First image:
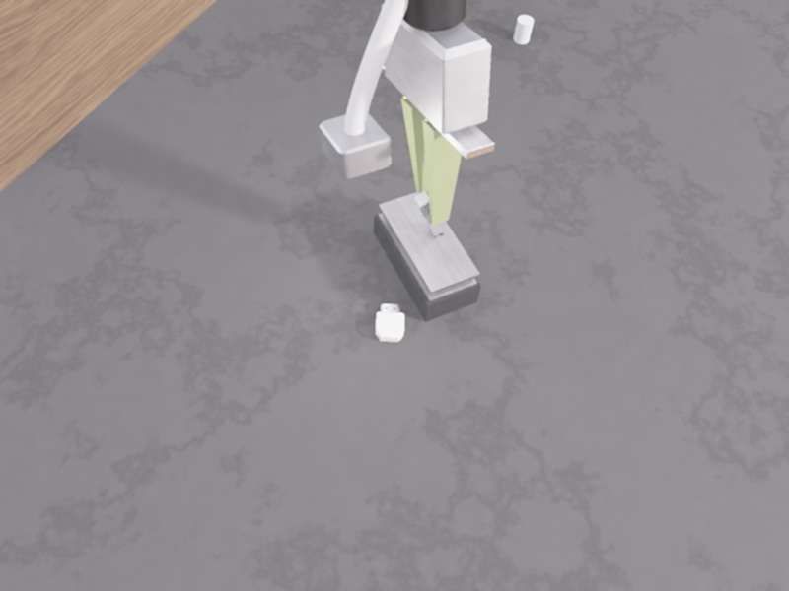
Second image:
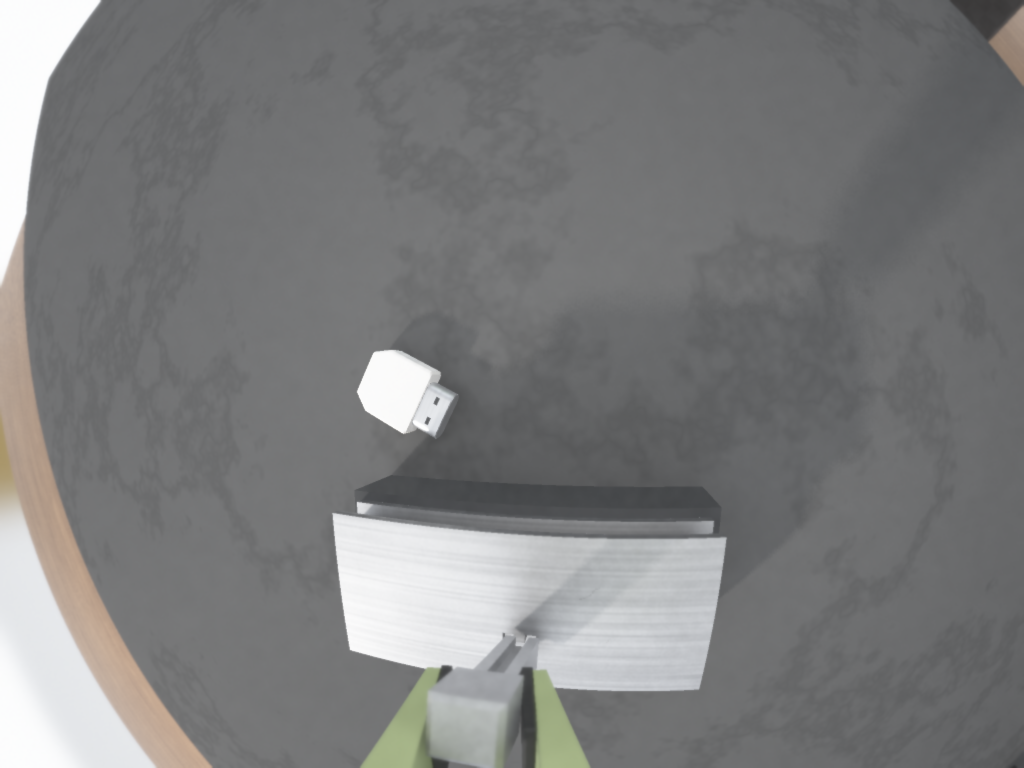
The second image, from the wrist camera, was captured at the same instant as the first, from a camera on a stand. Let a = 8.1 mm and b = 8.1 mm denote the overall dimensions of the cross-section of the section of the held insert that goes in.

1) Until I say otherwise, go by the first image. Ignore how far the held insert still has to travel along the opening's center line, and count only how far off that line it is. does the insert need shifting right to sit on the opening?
yes
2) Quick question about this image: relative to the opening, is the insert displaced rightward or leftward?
It's displaced leftward.
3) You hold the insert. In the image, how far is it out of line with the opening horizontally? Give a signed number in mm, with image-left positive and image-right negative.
+1.0 mm
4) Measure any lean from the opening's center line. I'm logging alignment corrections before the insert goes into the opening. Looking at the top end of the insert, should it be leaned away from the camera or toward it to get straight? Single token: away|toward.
away
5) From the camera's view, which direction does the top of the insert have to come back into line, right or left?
Right
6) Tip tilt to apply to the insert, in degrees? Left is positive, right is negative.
+17°
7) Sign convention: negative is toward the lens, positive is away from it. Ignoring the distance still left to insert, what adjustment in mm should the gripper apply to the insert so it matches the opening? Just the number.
-0.6
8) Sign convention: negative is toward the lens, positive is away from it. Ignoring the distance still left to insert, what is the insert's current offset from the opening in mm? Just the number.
0.6
